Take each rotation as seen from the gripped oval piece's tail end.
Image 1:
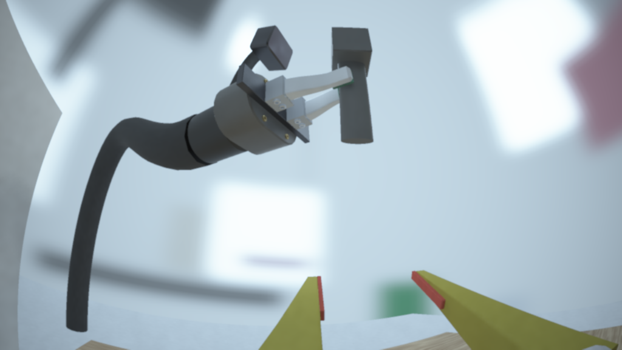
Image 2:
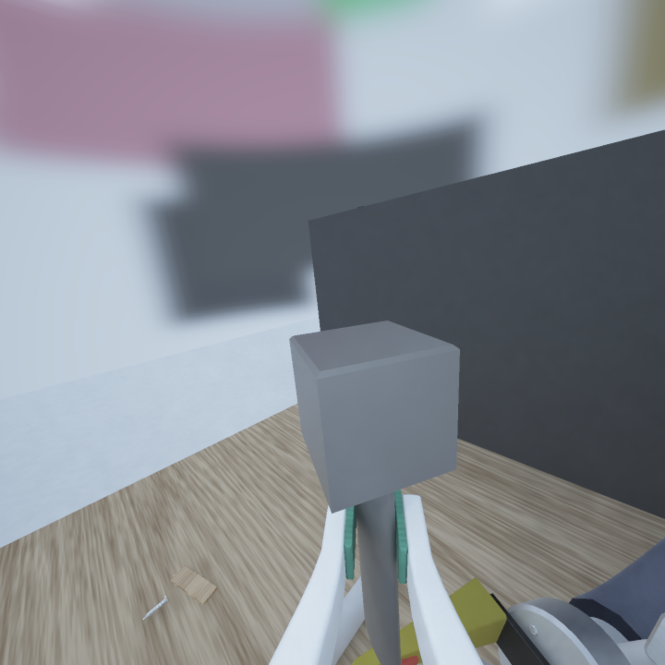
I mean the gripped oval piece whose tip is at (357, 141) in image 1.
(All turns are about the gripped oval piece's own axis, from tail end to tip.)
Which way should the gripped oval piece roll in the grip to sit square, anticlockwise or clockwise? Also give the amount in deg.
clockwise, 25 deg
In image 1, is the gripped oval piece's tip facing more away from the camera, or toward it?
toward
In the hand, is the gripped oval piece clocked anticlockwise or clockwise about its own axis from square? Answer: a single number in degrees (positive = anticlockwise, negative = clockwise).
+25
